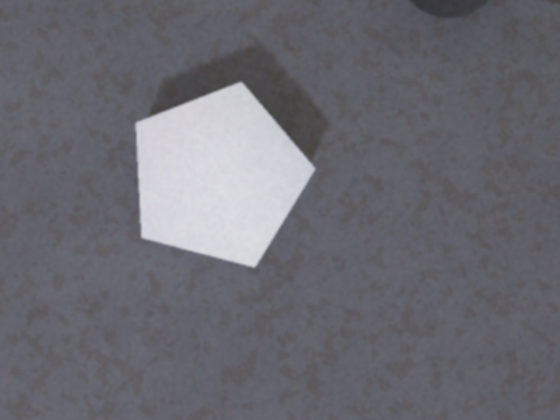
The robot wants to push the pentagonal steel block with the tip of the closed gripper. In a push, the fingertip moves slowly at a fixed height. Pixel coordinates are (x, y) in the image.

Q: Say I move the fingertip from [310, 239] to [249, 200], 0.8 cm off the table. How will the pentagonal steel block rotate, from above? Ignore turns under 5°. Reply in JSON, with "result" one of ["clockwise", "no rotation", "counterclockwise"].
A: {"result": "no rotation"}
